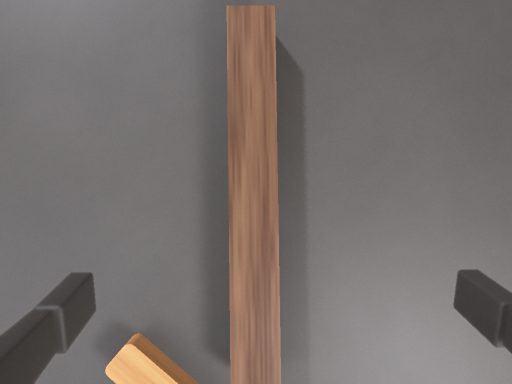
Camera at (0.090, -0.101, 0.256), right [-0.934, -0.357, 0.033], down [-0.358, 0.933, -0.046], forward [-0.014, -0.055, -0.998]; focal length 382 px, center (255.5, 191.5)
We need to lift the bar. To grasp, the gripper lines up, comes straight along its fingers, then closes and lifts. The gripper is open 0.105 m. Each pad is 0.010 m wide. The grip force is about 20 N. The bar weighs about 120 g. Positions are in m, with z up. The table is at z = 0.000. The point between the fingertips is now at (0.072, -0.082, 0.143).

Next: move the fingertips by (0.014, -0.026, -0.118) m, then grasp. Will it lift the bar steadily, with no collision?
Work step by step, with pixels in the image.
Open fingertips: (166, 200) and (340, 199)
Their height above the table: 0.025 m
Way in: clear.
The fingers overlap it by 0.007 m from their tips.
Width at the pads: 0.028 m
Once gripped, the pads press on it head-on.
Weight: about 120 g
Center of mass: (252, 194)
The pads can hold that.
Answer: Yes
